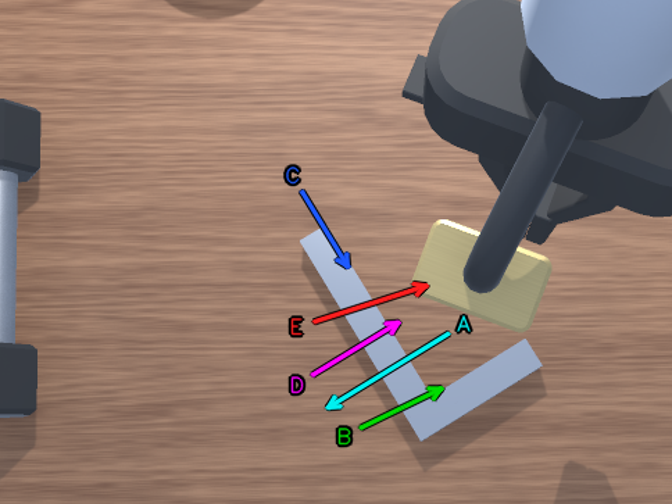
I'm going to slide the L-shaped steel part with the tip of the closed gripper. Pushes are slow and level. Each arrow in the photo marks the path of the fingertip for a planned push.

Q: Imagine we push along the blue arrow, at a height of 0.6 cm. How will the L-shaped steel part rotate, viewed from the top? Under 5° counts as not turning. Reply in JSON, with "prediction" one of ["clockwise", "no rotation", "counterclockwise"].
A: {"prediction": "no rotation"}
